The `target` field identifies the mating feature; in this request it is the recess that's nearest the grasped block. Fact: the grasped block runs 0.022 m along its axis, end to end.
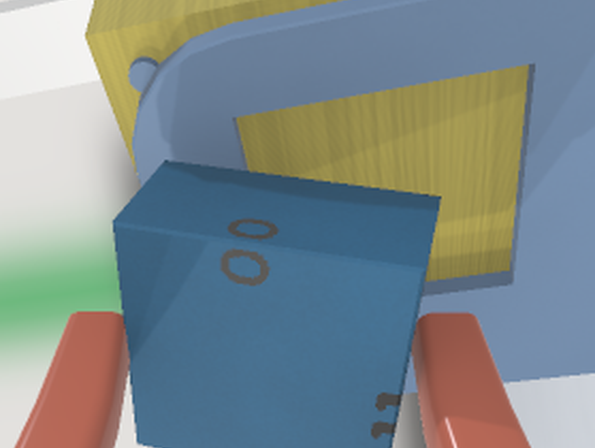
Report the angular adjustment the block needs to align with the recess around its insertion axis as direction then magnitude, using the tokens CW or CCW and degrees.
CCW 11
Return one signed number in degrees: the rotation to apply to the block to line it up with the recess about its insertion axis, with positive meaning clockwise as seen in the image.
-11
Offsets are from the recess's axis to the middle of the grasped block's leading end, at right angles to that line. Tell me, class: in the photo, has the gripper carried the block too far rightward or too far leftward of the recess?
It has carried it too far leftward.
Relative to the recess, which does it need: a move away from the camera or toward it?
toward
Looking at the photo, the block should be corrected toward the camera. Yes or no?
Yes
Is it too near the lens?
No
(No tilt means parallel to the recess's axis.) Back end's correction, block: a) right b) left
a
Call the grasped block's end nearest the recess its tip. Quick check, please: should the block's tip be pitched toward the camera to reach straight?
Yes
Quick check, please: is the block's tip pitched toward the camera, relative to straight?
No
